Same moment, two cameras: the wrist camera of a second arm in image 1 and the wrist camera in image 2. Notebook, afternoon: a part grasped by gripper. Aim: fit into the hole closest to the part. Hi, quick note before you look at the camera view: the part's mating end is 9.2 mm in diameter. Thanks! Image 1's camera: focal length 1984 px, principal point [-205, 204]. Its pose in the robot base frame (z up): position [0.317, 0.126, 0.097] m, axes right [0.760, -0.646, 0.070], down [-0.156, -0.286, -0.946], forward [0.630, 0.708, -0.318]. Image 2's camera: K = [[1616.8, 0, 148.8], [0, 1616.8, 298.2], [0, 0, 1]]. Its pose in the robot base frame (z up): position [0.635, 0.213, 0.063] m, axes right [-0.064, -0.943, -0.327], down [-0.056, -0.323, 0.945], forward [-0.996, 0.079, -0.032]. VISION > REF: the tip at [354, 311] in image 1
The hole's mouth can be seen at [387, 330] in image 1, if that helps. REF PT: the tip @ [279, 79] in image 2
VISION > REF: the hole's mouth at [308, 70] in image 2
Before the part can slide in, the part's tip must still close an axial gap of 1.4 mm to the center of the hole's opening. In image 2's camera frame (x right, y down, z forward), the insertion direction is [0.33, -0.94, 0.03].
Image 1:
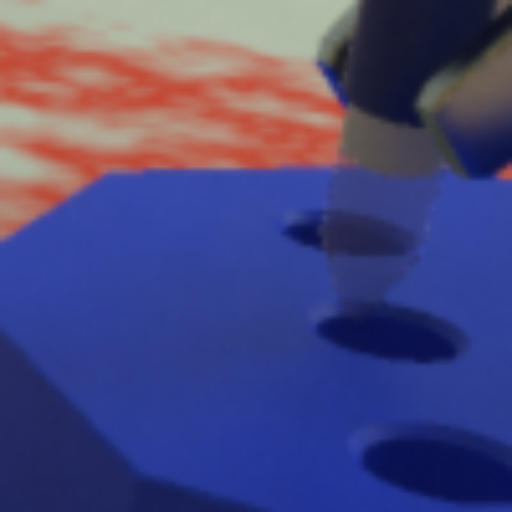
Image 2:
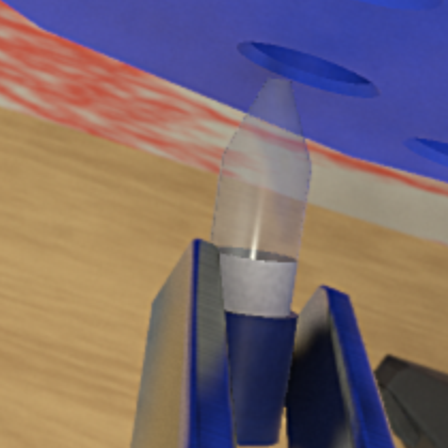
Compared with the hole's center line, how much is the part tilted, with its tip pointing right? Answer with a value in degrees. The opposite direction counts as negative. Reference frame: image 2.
-11
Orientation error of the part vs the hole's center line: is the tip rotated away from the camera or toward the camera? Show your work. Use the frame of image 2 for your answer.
If it were straight, the part would be seen about 79° from end-on
It's seen about 90° from end-on
Its rear end leans 90 - 79 = 11° away from the camera, so its tip points toward the camera
Answer: Toward
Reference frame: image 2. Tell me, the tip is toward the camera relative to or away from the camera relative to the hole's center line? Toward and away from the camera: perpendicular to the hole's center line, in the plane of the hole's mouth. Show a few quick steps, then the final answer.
Image 2: tip at [279, 79], hole at [308, 70]
Image 1: tip at [354, 311], hole at [387, 330]
Let g be the gap along the axis, d the offset away from image 2's camera, and s the offset to the right in image 2
s ≈ -2.5 mm
In image 2 it looks 1.8 mm out along the axis: 0.98 g + 0.19 d = 1.8
In image 1 it looks -3.2 mm across the axis (right is positive): -0.54 d + 0.84 s = -3.2
Solving: g = 1.4 mm, d = 2.0 mm
Answer: Away
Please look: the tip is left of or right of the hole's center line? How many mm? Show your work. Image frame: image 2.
Tip at [279, 79], hole at [308, 70]
Gap along the axis ≈ 1.4 mm
Pushed straight in, it lands at [283, 66]
Its miss has a component of 24.5 px left
Scale that way ≈ 9.98 px/mm
Offset = 24.5 / 9.98 = 2.5 mm
Answer: Left, 2.5 mm
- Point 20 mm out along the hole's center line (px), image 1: [424, 125]
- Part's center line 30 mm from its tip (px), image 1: [421, 29]
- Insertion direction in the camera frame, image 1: [-0.07, 0.95, 0.32]
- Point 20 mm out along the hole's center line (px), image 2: [242, 260]
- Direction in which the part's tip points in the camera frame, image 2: [0.14, -0.98, -0.14]
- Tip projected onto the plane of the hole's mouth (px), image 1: [352, 325]
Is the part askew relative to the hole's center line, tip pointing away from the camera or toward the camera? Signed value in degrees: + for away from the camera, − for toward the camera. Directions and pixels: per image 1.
15
